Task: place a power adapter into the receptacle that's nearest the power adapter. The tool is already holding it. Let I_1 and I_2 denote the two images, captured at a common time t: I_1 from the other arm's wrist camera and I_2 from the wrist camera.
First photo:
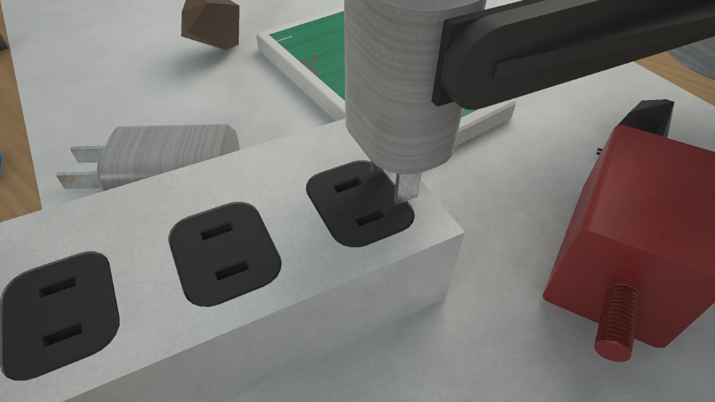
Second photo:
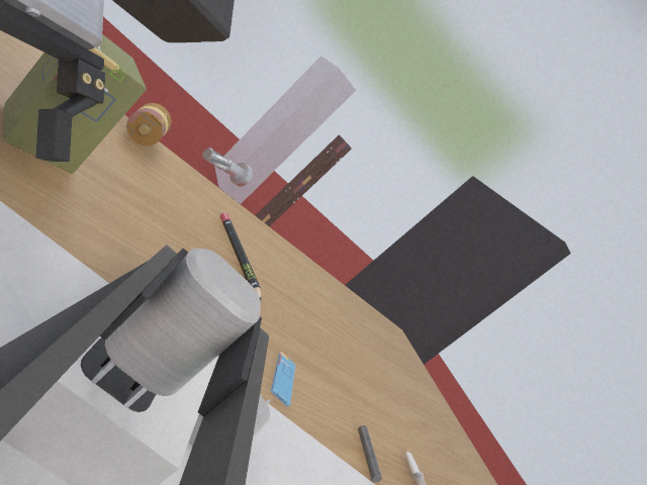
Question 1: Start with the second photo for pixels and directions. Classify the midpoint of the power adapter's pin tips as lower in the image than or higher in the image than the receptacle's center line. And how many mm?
Lower, 2 mm
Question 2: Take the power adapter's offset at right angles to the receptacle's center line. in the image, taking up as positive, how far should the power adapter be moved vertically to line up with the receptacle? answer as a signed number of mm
+2 mm
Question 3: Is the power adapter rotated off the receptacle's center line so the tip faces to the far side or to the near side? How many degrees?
0 degrees
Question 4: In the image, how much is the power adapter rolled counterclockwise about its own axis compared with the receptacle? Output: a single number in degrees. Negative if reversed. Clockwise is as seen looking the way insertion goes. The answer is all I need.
0
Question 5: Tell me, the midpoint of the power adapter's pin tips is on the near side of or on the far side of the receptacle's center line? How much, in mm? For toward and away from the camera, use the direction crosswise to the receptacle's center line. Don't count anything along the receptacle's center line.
Near side, 10 mm
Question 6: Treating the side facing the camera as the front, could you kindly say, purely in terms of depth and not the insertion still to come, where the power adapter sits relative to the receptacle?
In front of it
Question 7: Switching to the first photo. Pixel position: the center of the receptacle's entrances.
(358, 200)
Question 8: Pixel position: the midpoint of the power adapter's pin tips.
(393, 183)
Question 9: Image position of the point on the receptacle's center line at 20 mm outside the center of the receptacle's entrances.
(360, 140)
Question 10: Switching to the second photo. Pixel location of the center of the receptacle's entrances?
(124, 372)
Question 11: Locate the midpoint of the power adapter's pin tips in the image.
(113, 389)
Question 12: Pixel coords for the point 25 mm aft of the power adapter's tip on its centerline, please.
(163, 342)
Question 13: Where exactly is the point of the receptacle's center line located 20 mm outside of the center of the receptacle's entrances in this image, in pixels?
(161, 337)
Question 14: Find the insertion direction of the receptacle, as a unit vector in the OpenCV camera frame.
[-0.73, 0.65, 0.21]
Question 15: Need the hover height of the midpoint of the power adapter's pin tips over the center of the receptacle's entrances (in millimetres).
1 mm
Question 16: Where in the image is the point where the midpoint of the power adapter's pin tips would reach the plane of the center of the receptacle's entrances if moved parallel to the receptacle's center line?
(110, 392)
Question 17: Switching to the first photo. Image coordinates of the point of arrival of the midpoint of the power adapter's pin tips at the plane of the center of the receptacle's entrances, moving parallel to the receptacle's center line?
(392, 187)
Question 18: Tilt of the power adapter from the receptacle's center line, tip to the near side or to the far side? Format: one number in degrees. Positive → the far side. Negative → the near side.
0
